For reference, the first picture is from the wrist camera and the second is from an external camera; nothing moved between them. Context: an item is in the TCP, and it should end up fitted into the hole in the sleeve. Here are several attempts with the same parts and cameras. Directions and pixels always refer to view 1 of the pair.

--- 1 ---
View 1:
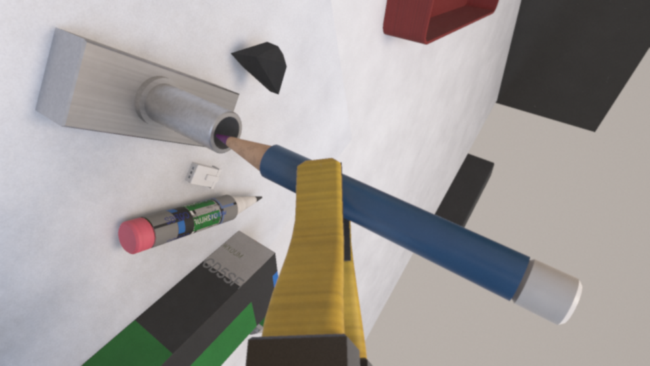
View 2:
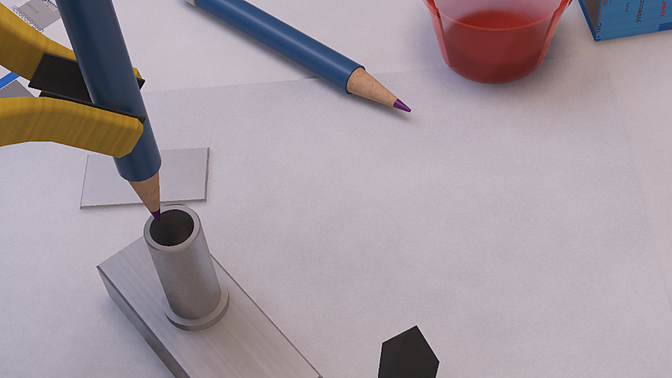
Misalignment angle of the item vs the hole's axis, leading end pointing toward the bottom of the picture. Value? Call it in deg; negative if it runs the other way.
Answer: 0.2
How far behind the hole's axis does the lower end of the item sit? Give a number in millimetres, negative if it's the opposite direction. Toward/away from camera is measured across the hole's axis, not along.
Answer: -4
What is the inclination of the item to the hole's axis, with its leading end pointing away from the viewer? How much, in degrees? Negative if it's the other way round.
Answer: -0.3
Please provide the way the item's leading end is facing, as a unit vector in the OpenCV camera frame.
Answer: [-0.82, -0.38, 0.42]
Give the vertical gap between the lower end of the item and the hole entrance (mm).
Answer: 0 mm

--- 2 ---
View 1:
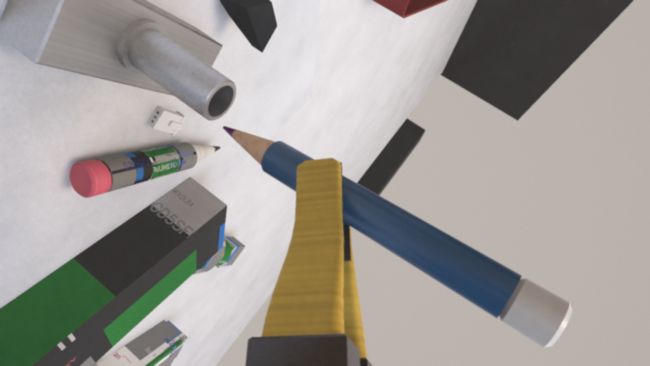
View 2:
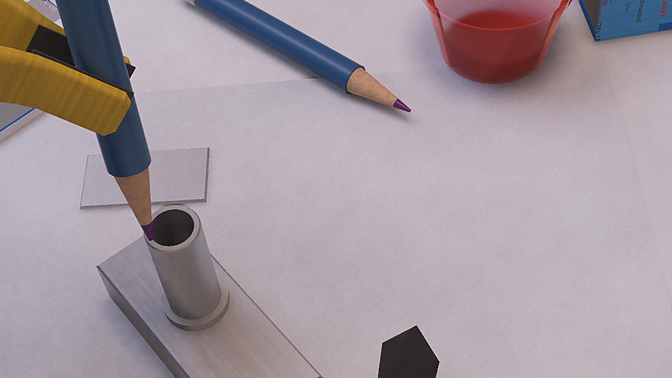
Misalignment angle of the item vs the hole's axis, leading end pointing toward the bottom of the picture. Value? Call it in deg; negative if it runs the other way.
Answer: 4.2
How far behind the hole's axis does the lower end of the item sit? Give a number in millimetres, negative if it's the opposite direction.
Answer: 4
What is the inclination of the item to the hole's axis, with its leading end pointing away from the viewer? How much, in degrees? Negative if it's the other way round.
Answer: 15.7
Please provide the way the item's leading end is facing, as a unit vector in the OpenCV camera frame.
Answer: [-0.77, -0.45, 0.46]
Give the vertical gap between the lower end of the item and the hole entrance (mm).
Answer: 4 mm
